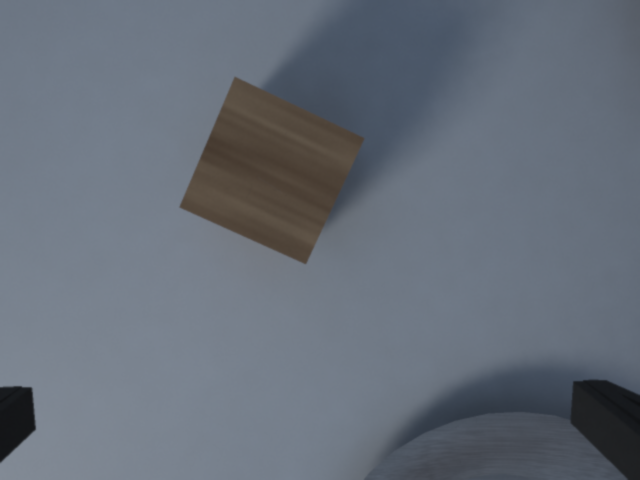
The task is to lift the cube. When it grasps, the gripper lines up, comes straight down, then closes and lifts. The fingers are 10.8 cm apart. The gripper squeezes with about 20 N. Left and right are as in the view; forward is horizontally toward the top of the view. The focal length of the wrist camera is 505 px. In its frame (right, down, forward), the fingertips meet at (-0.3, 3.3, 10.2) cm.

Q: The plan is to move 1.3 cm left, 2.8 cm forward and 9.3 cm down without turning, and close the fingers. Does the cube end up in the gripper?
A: No.

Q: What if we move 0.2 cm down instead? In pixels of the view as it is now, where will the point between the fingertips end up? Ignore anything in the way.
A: (305, 401)

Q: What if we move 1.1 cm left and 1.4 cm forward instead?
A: (249, 338)
